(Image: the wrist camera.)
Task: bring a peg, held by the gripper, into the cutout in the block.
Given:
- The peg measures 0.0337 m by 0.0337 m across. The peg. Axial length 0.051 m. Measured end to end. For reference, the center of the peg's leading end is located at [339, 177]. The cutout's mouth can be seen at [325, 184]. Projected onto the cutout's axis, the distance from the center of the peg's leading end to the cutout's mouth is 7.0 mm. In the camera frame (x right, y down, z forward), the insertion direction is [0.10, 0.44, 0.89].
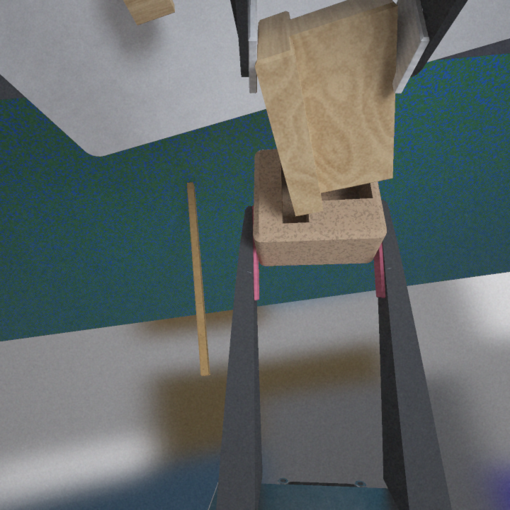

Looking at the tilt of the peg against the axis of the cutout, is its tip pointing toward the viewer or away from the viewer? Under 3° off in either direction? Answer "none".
Toward
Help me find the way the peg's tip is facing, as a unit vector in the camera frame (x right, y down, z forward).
[0.29, 0.62, 0.73]
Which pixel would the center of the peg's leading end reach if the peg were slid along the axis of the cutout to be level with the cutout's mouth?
[336, 189]
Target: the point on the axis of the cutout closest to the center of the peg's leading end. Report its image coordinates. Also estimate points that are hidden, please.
[326, 172]
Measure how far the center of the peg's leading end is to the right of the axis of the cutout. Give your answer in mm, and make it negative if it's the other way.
4.7
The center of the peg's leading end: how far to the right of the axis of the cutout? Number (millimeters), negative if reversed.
4.7
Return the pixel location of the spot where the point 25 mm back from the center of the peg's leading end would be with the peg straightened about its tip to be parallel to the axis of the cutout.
[350, 122]
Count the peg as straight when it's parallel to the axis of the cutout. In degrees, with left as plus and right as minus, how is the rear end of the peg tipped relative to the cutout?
+14°
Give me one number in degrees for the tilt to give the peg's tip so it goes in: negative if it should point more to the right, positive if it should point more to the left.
+14°
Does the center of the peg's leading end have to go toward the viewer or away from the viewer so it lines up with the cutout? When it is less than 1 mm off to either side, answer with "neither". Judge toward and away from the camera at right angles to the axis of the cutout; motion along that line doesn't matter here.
Away
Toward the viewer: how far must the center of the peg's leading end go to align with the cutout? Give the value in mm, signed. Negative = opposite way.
-1.7
